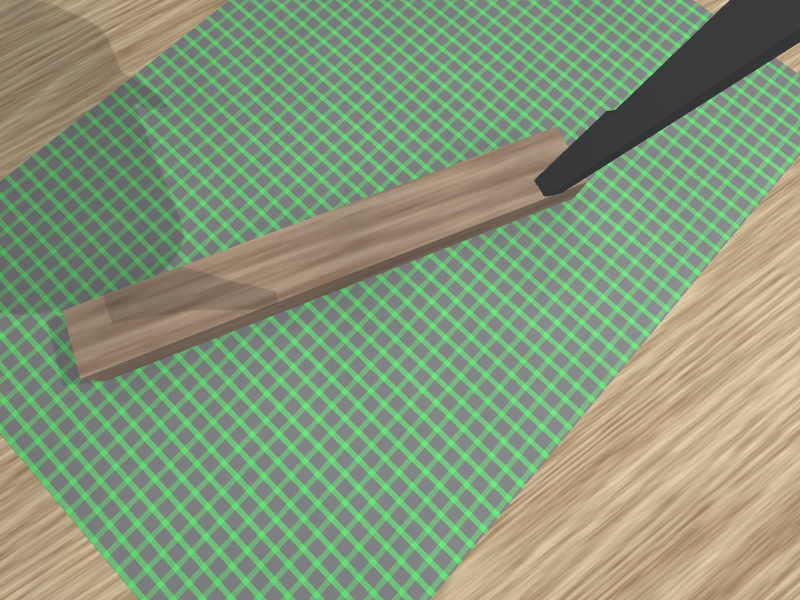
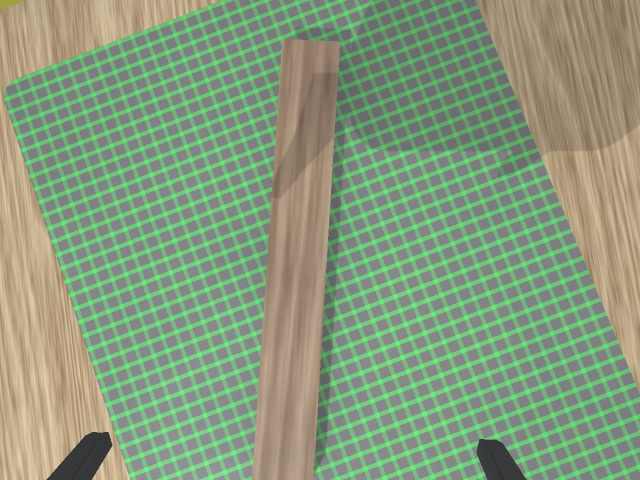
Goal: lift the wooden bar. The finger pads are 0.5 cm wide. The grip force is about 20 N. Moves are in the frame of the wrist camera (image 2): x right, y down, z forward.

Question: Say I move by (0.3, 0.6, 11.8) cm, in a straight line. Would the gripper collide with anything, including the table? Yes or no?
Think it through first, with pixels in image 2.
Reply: Path of the gripper's tip: (292, 441) to (311, 345)
Height above the table: 11.4 cm to -0.4 cm
After 11.4 cm, a finger hits the table at (401, 351).
Answer: Yes

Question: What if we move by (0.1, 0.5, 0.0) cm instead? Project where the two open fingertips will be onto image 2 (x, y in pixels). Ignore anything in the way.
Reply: (116, 454) and (482, 462)

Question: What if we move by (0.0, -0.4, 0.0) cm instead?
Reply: (111, 422) and (477, 429)

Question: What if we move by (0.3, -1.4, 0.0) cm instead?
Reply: (121, 388) and (487, 394)
